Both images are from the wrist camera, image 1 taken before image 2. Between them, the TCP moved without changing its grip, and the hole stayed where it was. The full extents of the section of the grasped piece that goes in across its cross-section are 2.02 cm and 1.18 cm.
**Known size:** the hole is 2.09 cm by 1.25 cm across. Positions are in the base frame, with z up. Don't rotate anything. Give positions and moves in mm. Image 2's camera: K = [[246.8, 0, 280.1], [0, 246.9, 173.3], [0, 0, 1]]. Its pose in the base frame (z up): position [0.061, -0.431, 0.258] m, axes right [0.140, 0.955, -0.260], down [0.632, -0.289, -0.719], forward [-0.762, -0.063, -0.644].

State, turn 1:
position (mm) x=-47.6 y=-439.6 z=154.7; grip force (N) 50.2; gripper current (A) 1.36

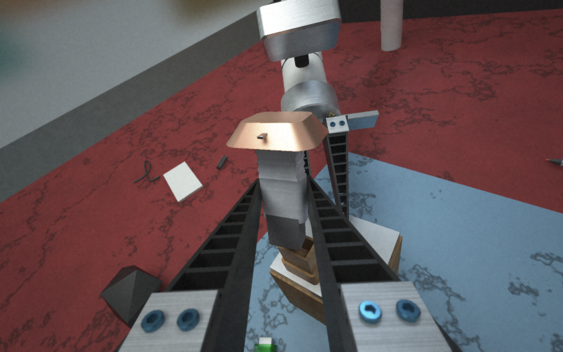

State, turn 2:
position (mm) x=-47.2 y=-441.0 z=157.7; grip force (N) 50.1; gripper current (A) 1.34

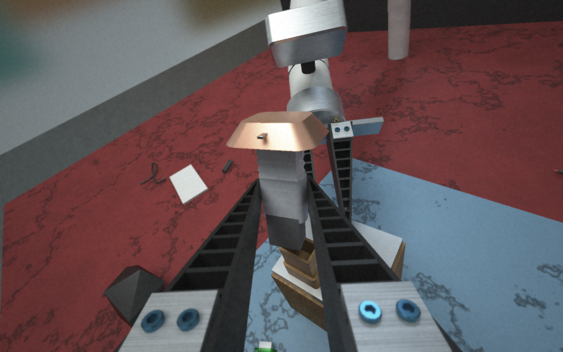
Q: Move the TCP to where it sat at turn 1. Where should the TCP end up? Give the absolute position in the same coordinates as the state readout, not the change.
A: x=-47.6 y=-439.6 z=154.7
